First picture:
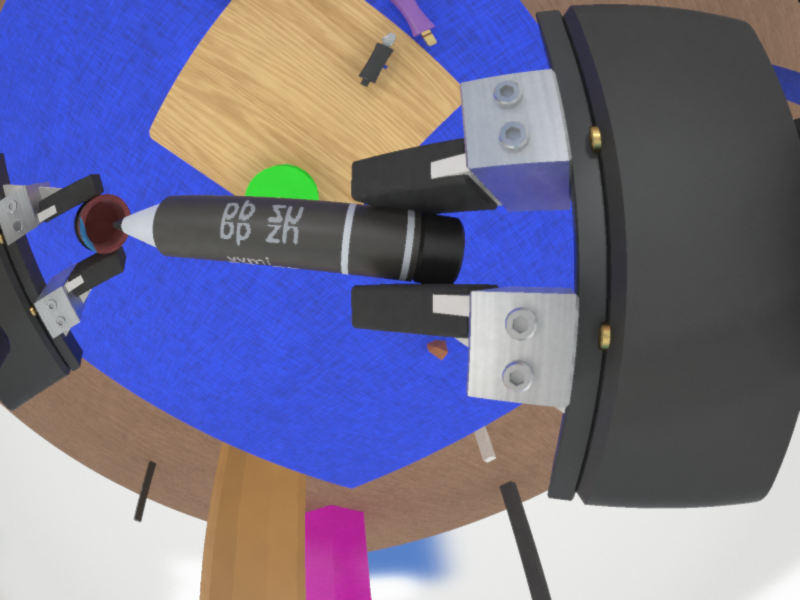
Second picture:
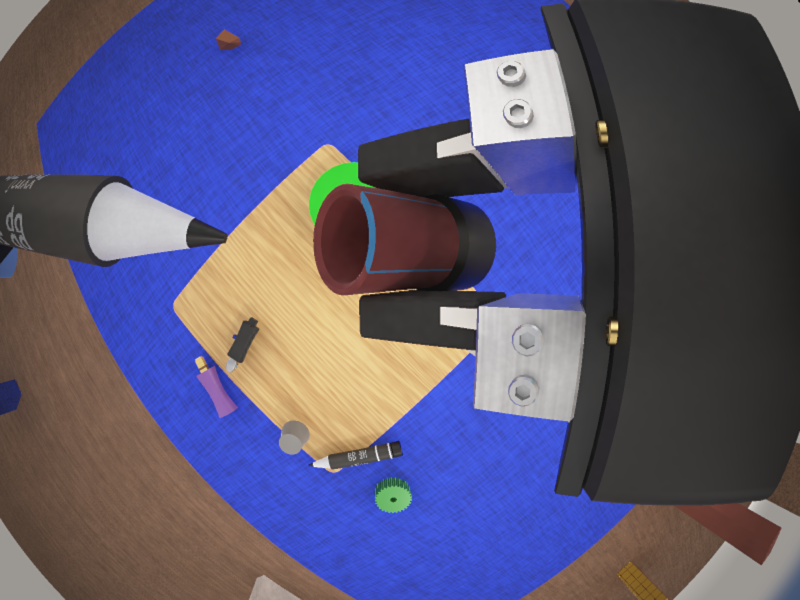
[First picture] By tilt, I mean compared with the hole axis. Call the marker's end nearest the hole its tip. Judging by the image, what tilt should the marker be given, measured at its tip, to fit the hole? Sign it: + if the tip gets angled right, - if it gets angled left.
32°
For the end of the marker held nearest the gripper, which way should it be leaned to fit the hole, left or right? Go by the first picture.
left
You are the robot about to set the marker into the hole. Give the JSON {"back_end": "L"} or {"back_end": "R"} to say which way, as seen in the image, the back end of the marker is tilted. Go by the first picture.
{"back_end": "R"}
